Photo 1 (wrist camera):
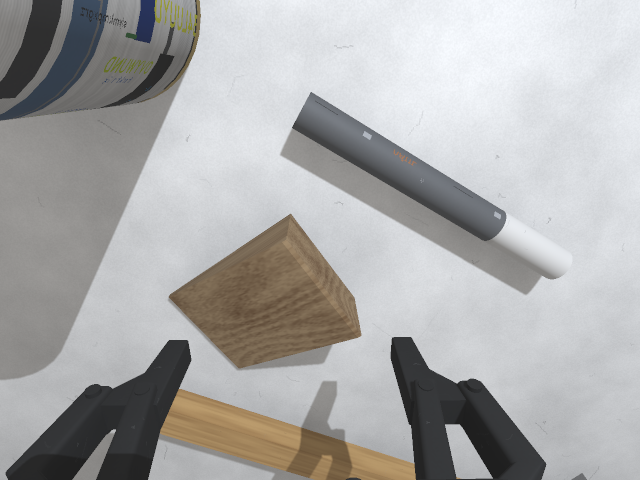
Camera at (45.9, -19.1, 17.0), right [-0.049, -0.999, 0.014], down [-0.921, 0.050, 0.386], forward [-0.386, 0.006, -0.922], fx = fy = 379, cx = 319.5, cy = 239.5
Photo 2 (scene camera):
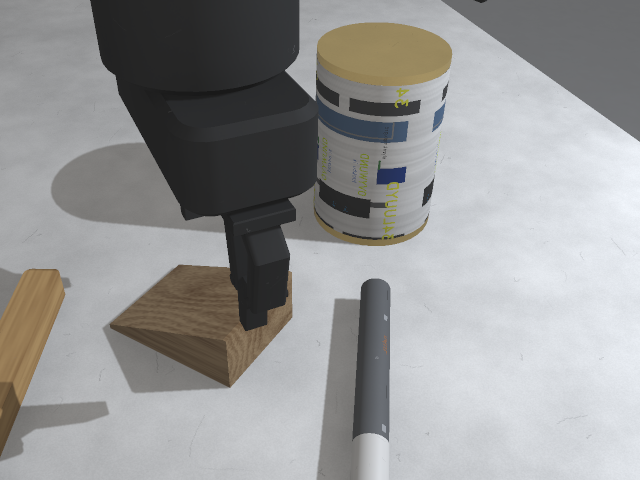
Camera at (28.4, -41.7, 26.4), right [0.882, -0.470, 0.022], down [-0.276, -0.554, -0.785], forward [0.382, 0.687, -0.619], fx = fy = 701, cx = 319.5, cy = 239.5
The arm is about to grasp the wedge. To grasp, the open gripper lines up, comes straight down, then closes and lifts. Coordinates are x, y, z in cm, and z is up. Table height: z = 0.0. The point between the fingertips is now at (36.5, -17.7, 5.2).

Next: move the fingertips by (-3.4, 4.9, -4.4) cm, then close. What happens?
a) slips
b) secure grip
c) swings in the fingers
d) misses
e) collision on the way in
e

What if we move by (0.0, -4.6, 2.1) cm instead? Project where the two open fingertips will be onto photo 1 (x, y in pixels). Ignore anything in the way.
(310, 386) and (542, 383)

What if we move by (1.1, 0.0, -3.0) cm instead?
(205, 286) and (379, 284)

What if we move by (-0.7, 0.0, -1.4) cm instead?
(203, 341) and (385, 339)

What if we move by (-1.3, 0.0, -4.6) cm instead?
(222, 312) and (373, 310)
